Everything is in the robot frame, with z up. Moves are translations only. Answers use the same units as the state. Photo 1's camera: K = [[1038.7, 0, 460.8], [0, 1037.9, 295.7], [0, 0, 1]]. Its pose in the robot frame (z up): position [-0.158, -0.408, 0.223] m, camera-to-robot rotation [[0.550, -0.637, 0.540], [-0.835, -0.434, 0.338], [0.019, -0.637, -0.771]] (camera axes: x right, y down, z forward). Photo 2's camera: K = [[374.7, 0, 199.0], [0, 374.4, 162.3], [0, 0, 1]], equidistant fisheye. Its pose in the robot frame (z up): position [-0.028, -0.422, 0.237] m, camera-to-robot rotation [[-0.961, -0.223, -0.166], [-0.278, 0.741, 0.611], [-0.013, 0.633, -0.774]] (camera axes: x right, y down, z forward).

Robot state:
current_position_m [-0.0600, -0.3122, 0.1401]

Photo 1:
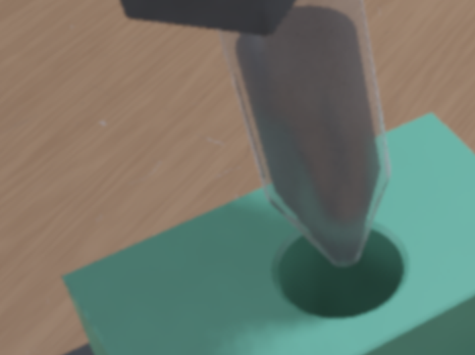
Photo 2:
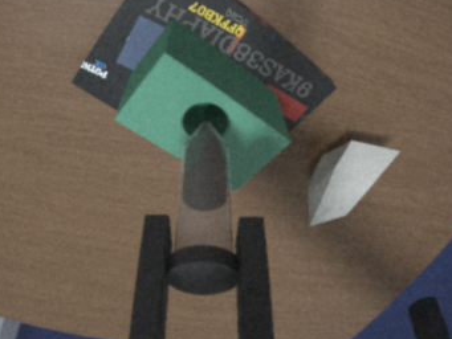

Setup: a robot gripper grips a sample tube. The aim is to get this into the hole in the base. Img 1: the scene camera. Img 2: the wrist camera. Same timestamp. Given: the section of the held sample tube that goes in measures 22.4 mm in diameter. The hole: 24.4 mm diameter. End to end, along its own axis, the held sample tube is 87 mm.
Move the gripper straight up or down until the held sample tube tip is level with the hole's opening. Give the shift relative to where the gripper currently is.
[0.0000, 0.0000, -0.0036]
